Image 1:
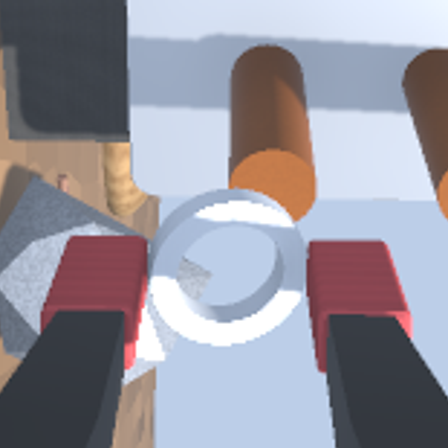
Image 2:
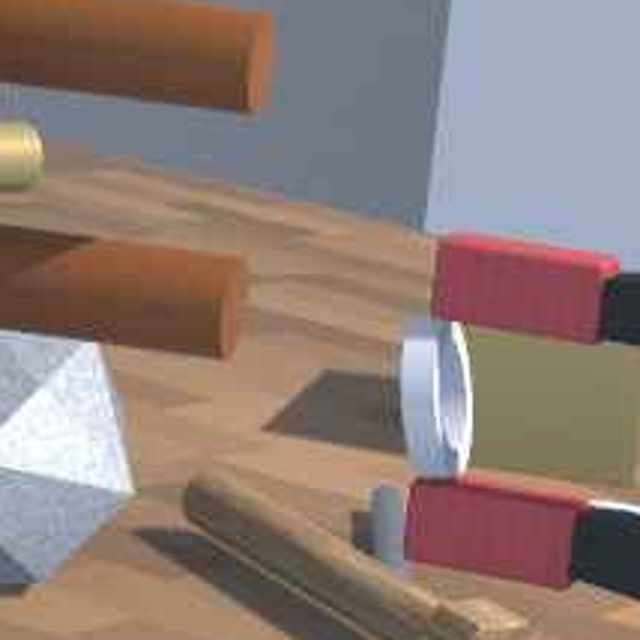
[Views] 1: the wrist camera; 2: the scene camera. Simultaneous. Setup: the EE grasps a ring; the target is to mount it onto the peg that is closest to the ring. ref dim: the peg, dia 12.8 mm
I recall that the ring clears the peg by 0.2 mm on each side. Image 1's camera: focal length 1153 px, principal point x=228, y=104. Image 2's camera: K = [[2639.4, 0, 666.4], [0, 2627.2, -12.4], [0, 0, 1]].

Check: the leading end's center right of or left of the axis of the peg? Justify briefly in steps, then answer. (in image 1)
Leading end at x=224, y=258, peg at x=272, y=189
Gap along the axis ≈ 24.3 mm
Pushed straight on, it lands at x=226, y=165
Its miss has a component of 46.2 px left
Scale that way ≈ 6.97 px/mm
Offset = 46.2 / 6.97 = 6.6 mm
=> Left

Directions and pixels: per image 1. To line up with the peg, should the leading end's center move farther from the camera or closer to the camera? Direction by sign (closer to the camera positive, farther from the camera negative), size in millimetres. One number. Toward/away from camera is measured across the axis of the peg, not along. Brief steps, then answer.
Image 1: leading end at x=224, y=258, peg at x=272, y=189
Image 2: leading end at x=420, y=396, peg at x=234, y=308
Let g be the gap along the axis, d the offset away from image 1's camera, and s the offset to the right in image 1
s ≈ -6.6 mm
In image 1 it looks 8.1 mm out along the axis: 0.49 g + 0.87 d + 0.04 s = 8.1
In image 2 it looks 23.2 mm out along the axis: 0.98 g + 0.21 d - 0.05 s = 23.2
Solving: g = 24.2 mm, d = -4.0 mm
=> -4.0

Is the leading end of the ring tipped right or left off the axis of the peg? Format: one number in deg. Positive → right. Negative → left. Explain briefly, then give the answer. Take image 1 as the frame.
Leading end at x=224, y=258
10 mm back along its center line: x=241, y=300
If it were straight, that would be at x=223, y=305
The difference has a component of 18.7 px right
At about 8.64 px/mm, that's 18.7 / 8.64 = 2.2 mm
Its tail end leans asin(2.2 / 10) = 13° that way, so its leading end points left
=> -13

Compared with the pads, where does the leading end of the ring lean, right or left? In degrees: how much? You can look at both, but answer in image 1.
Left, 12°

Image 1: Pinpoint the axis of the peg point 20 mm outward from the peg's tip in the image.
x=276, y=266

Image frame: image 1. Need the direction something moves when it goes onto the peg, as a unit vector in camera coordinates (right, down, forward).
[0.01, -0.42, 0.91]

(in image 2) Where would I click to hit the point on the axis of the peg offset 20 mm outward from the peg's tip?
x=396, y=330

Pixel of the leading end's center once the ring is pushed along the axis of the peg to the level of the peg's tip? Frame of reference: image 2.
x=220, y=369

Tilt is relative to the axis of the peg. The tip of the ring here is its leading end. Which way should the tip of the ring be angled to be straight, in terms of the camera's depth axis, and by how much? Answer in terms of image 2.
Toward the camera, 6°

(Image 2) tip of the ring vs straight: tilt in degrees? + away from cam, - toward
+6°
